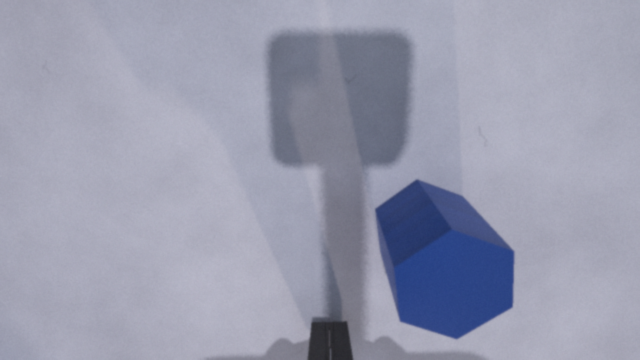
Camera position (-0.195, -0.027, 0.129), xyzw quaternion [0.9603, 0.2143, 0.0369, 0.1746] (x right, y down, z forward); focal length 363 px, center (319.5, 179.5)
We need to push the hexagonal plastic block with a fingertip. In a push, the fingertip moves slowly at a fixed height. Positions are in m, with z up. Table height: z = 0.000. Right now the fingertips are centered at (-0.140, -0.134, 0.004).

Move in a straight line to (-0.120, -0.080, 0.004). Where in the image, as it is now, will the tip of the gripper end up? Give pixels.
(433, 257)

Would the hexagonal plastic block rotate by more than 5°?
Yes
